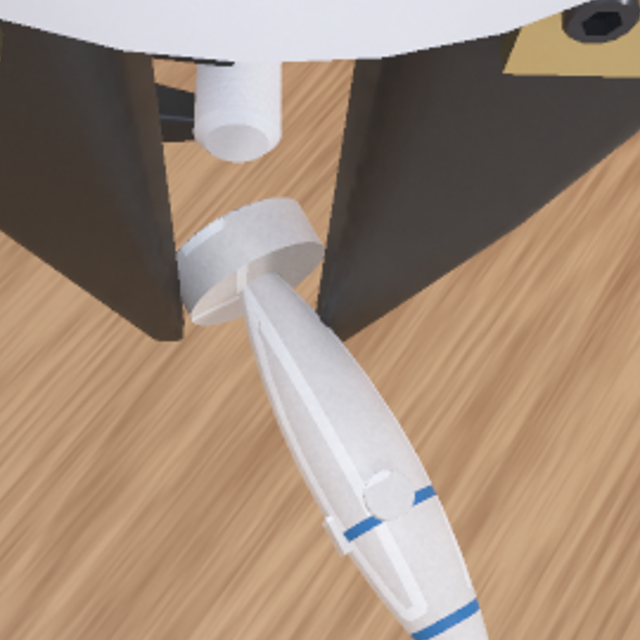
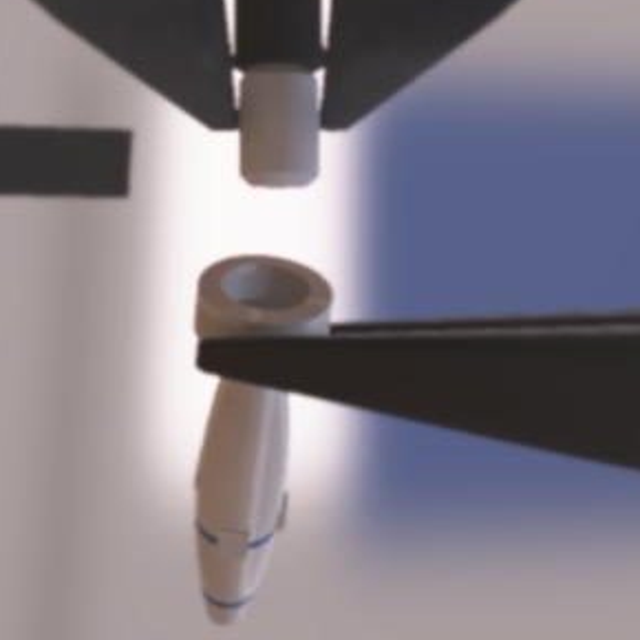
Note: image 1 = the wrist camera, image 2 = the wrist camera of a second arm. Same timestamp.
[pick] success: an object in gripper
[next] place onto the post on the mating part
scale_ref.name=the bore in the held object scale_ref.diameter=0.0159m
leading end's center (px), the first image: [234, 240]
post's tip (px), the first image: [237, 143]
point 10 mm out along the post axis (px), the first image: [235, 193]
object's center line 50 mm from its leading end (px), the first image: [386, 515]
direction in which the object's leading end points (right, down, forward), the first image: [-0.47, -0.85, 0.25]
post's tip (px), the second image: [279, 186]
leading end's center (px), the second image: [265, 285]
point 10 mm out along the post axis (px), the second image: [279, 243]
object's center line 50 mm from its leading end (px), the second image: [237, 513]
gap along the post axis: 17.4 mm
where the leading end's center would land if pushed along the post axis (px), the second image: [265, 187]
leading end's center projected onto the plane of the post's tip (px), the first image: [236, 152]
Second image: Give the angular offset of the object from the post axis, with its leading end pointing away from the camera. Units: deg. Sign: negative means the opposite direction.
-29
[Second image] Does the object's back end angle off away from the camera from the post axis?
yes
